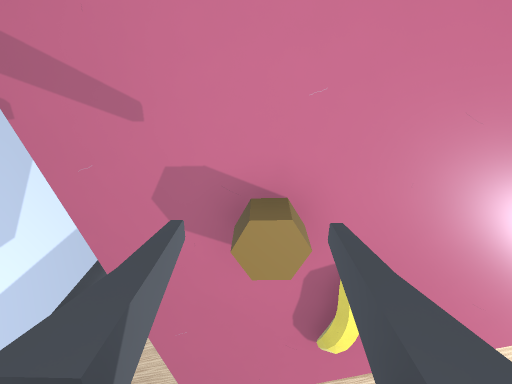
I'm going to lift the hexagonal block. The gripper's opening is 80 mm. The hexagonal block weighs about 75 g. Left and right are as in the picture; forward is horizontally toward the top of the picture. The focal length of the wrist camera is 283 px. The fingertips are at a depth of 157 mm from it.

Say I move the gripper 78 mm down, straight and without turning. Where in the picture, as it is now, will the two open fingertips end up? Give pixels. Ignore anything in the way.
(208, 179) and (306, 181)

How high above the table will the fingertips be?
-7 mm

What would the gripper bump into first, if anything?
The table
